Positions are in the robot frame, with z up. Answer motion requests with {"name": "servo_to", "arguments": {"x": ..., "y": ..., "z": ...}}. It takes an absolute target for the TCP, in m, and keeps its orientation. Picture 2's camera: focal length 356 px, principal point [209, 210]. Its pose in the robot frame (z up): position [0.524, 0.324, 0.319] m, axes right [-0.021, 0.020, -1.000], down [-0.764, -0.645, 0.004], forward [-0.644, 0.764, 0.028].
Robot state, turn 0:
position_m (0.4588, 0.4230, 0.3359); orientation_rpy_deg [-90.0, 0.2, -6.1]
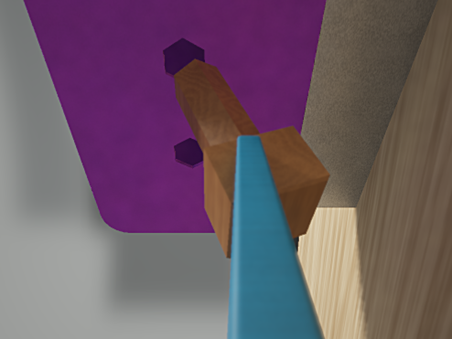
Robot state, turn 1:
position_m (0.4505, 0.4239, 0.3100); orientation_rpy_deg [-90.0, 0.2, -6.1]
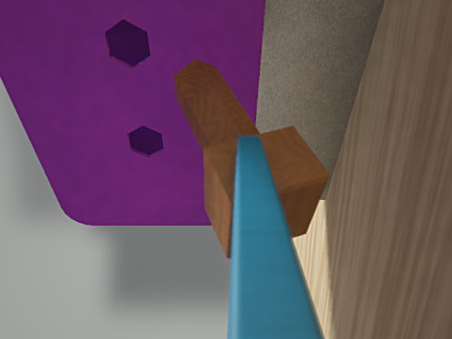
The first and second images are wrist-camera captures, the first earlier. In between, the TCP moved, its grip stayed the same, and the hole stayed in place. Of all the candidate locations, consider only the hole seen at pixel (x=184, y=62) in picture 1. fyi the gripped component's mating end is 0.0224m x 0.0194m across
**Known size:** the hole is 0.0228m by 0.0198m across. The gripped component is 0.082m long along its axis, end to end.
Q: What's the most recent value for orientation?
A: [-90.0, 0.2, -6.1]
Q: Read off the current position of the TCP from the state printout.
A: (0.4505, 0.4239, 0.3100)
